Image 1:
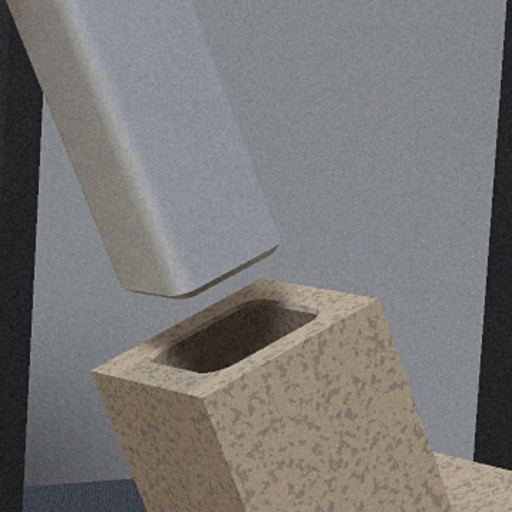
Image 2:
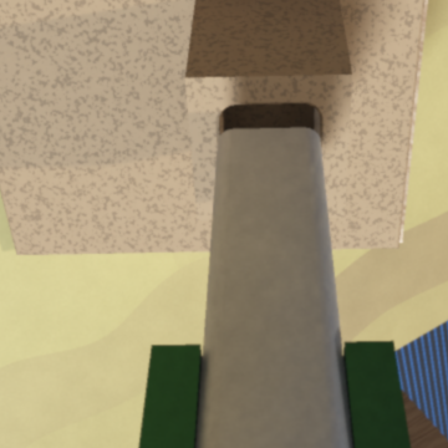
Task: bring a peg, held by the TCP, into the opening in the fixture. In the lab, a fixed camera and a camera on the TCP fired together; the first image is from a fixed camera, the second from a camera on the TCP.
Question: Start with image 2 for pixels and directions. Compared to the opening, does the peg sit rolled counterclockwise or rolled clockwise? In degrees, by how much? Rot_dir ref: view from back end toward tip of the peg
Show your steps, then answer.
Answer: Across its tip, its midline runs from x=225, y=173 to x=313, y=171
Matched to the opening, that would run from x=225, y=173 to x=313, y=171
So it's rolled about 0°
=> 0°
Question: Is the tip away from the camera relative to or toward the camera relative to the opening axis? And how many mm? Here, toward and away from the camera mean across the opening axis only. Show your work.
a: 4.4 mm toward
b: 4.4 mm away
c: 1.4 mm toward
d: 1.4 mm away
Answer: Image 2: tip at x=269, y=172, opening at x=269, y=151
Image 1: tip at x=203, y=270, opening at x=233, y=335
Let g be the gap along the axis, d the offset away from image 2's camera, and s the offset to the right in image 2
s ≈ -0.1 mm
In image 2 it looks 3.8 mm out along the axis: 0.49 g + 0.87 d = 3.8
In image 1 it looks 10.1 mm out along the axis: 0.95 g - 0.28 d + 0.14 s = 10.1
Solving: g = 10.2 mm, d = -1.4 mm
=> c
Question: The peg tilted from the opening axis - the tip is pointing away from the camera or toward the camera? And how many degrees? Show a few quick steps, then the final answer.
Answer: If it were straight, the peg would be seen about 30° from end-on
It's seen about 29° from end-on
Its back end leans 30 - 29 = 1° toward the camera, so its tip points away from the camera
=> Away, 1°
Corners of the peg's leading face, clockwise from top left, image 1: x=126, y=291, x=219, y=242, x=280, y=249, x=185, y=300
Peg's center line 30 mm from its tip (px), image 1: x=127, y=75
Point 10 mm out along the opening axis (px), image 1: x=209, y=272
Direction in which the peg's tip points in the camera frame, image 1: [0.30, 0.87, 0.39]
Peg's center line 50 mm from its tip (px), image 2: x=272, y=339
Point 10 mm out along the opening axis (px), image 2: x=270, y=178
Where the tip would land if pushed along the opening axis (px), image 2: x=269, y=145
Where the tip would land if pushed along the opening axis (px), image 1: x=227, y=334
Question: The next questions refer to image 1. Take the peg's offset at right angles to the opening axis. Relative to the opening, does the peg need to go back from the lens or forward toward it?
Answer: Forward toward the lens, 1.2 mm.
